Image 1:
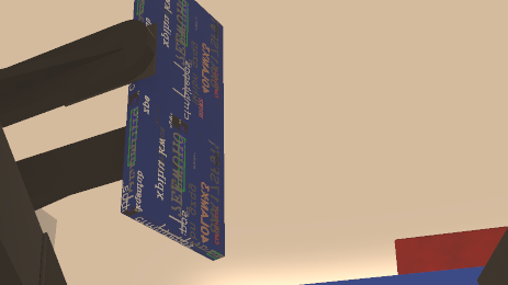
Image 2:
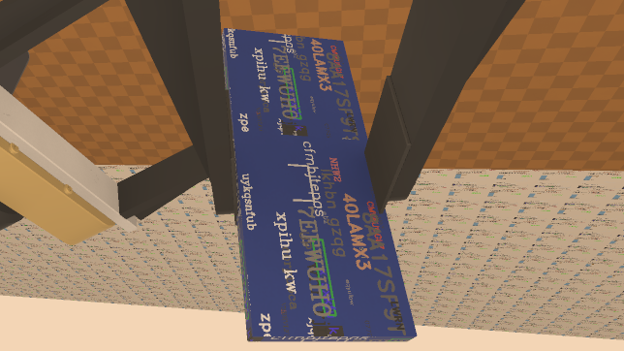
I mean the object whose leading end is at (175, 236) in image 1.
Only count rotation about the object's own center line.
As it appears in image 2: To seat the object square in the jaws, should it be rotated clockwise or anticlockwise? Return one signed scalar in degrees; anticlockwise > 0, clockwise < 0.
15
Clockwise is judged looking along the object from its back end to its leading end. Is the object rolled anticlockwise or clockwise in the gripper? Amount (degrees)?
clockwise, 15°
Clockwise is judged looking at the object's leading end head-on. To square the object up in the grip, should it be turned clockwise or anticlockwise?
clockwise
